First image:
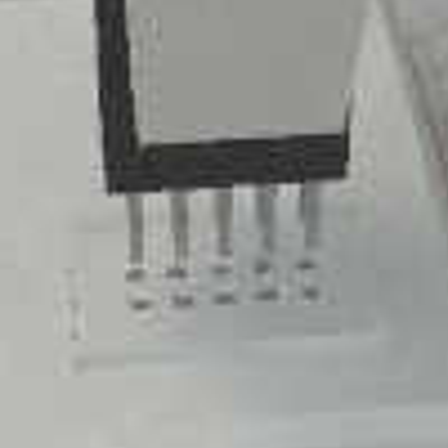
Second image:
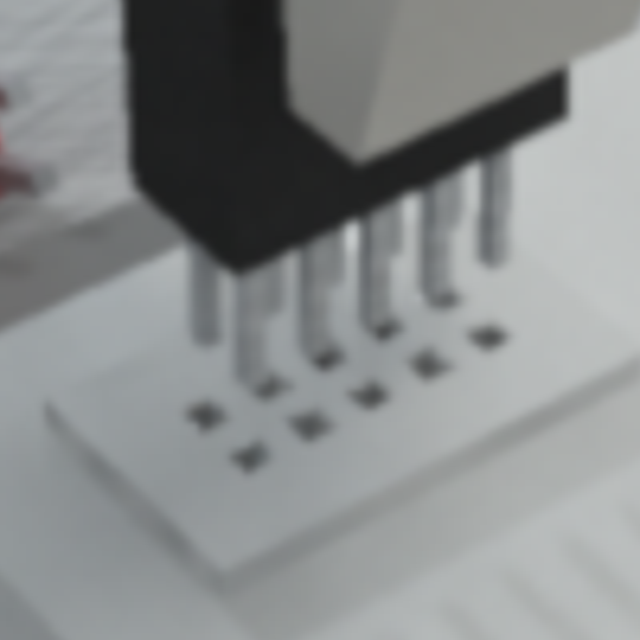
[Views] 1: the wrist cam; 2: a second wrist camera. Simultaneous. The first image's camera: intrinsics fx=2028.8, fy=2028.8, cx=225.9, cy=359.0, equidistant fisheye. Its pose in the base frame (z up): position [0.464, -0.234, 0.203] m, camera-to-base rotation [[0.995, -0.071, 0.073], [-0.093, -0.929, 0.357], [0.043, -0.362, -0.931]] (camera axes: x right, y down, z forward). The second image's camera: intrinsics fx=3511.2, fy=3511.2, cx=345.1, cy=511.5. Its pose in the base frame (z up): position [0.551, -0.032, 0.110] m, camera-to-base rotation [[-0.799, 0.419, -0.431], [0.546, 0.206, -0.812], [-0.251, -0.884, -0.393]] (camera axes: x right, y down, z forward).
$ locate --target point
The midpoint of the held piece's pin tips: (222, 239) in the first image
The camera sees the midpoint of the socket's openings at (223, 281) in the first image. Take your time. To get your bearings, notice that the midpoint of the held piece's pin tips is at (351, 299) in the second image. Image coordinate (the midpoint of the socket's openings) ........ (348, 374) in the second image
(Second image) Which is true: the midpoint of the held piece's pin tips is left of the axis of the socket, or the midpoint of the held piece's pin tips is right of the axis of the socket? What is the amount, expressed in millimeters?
Right, 0.1 mm
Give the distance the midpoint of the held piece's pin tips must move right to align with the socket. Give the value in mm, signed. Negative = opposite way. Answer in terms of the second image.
-0.1
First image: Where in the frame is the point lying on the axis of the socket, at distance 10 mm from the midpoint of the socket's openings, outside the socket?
(223, 187)
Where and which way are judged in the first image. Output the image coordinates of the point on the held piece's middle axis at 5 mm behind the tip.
(222, 191)
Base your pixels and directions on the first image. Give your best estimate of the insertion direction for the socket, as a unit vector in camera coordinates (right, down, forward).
[0.00, 0.72, 0.70]
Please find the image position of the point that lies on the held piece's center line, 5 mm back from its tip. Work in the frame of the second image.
(351, 216)
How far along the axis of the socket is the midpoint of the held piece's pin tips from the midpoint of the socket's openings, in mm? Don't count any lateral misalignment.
4.6 mm
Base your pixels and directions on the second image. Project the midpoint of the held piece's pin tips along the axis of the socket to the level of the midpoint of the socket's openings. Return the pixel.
(351, 373)
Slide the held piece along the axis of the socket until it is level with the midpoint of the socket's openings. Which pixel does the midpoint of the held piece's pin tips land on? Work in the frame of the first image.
(222, 281)
